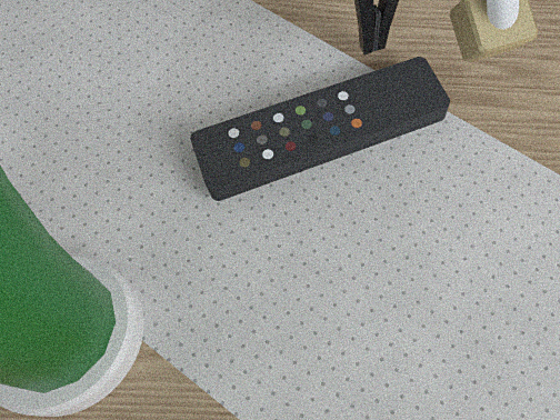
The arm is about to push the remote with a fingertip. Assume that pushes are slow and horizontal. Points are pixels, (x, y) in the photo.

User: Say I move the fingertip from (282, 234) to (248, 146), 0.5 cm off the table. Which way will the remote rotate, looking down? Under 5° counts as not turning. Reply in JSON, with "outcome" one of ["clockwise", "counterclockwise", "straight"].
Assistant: {"outcome": "clockwise"}
